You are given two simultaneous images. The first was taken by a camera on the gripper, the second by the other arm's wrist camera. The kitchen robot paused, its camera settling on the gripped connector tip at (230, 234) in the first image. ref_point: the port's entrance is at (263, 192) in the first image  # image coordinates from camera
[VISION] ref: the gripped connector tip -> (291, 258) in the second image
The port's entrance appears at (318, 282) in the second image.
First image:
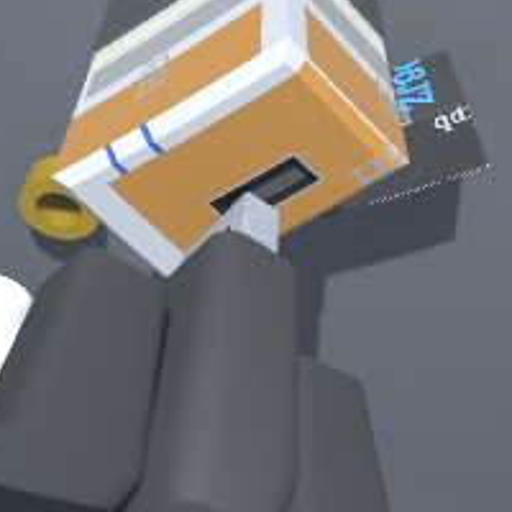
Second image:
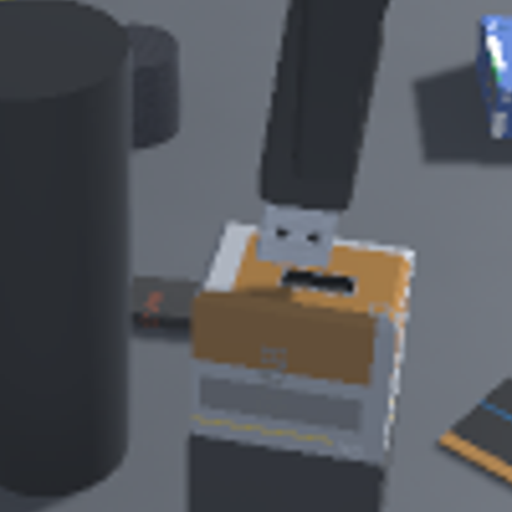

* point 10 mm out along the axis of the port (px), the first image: (263, 247)
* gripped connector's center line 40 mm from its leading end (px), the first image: (192, 476)
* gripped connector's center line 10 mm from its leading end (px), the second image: (301, 206)
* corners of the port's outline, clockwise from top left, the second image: (285, 268), (356, 278), (352, 295), (280, 285)
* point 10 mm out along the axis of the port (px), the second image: (321, 234)
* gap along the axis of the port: 4 mm
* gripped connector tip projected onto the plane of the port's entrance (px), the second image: (290, 278)
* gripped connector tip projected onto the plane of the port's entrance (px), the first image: (231, 211)
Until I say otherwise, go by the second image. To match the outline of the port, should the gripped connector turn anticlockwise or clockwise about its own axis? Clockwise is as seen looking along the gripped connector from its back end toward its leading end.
clockwise
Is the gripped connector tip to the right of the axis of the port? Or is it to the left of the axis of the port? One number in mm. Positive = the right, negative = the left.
-5
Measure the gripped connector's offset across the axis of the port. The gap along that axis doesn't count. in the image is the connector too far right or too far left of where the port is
too far left
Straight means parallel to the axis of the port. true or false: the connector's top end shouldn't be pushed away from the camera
true
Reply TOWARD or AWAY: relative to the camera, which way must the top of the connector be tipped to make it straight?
TOWARD
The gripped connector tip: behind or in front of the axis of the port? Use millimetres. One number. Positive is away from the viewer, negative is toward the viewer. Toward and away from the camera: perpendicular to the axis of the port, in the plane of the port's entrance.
0
